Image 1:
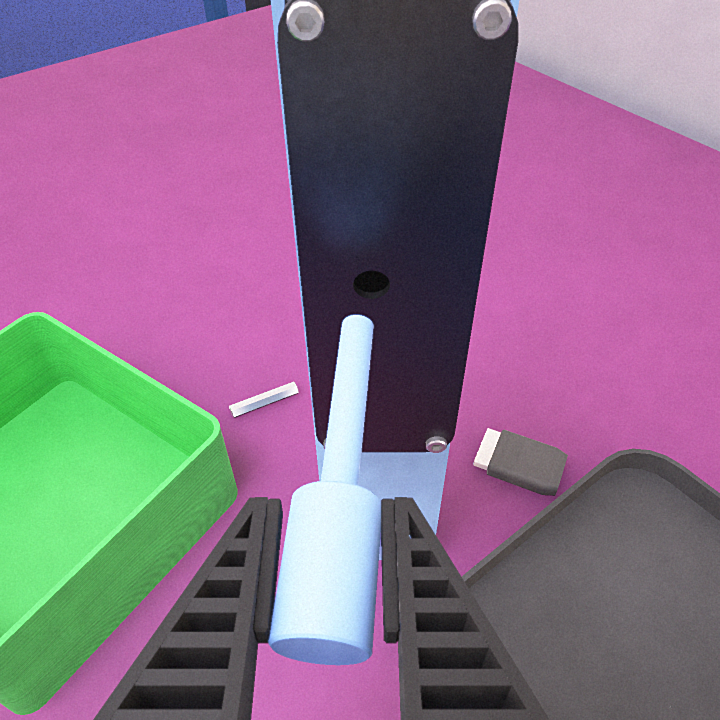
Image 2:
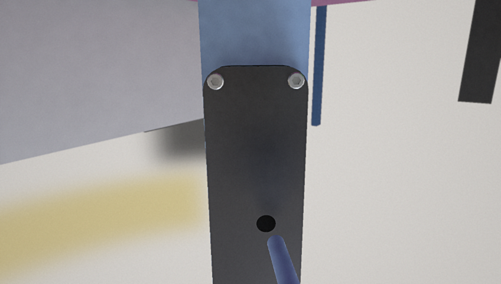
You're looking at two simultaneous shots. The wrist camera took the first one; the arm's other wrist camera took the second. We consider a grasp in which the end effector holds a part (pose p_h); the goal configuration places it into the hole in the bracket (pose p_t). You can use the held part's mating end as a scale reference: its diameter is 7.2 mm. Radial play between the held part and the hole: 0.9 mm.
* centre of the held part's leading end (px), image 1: (357, 325)
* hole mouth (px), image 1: (371, 284)
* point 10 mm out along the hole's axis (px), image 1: (371, 312)
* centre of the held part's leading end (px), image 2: (275, 242)
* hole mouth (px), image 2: (266, 223)
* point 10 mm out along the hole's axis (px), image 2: (267, 235)
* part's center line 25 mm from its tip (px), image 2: (287, 280)
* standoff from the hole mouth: 15 mm
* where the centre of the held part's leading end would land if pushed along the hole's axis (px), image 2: (273, 224)
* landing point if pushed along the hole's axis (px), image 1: (358, 283)
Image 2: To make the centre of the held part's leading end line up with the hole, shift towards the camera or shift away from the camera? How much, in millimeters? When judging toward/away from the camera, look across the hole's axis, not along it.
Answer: towards, 1 mm
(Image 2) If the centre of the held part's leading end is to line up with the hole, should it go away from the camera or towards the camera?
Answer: towards
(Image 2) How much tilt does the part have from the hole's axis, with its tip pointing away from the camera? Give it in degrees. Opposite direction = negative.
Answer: +4
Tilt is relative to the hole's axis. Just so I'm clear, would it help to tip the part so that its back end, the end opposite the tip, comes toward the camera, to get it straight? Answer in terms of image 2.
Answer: No
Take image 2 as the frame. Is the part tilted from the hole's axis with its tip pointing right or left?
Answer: left
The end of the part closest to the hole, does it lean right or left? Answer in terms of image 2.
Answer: It leans left.
